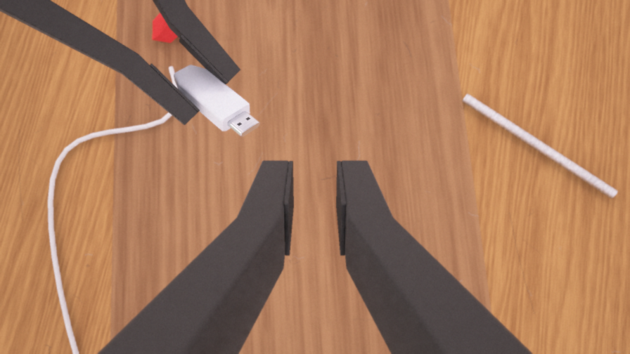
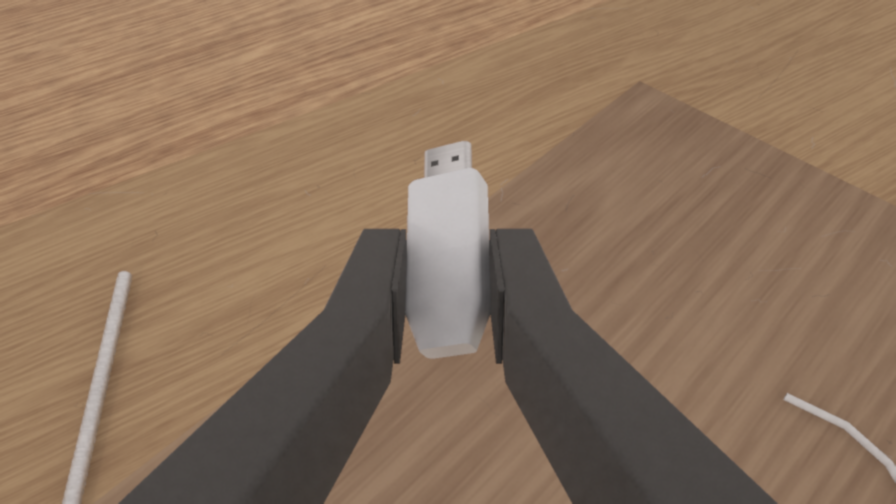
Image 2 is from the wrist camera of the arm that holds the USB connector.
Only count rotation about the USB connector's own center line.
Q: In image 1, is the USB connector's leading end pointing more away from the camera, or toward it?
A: toward
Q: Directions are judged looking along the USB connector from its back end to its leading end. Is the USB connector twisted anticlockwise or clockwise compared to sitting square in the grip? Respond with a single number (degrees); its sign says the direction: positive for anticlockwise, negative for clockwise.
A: +22.2
